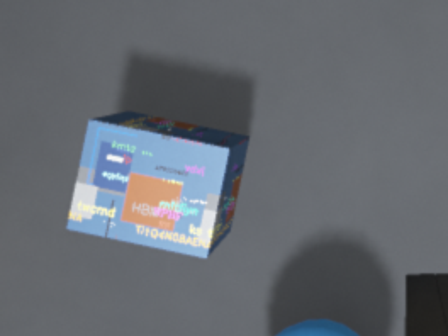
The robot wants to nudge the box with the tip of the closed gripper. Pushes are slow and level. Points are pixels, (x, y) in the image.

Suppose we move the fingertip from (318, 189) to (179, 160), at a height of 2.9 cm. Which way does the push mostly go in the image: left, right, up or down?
left

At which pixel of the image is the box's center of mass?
(164, 179)

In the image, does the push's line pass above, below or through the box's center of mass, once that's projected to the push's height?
Above it

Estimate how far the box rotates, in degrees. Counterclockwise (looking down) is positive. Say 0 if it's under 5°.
20
